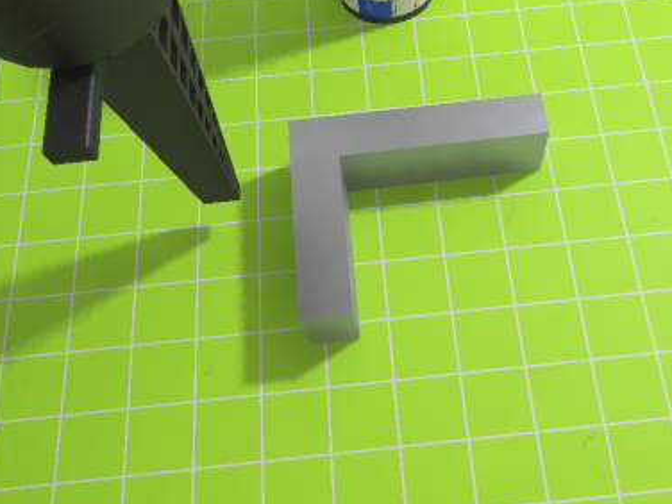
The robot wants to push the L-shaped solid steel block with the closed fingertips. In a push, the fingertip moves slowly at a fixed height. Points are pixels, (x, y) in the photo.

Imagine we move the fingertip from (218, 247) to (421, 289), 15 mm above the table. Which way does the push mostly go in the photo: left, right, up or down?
right

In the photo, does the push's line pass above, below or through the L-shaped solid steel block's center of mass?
Below it

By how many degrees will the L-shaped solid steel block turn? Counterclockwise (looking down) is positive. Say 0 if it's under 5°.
40
